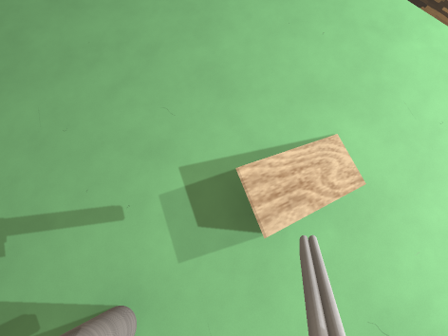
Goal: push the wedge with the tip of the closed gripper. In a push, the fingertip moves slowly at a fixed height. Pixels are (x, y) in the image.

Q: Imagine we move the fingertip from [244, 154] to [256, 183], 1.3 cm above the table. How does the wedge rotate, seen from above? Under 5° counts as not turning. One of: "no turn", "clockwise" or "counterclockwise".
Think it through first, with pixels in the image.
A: In the image, it goes mostly down.
The center of mass is at [291, 185].
The push's line passes left of the center of mass.
Pushing down, left of the center of mass, turns it counterclockwise.
Answer: counterclockwise
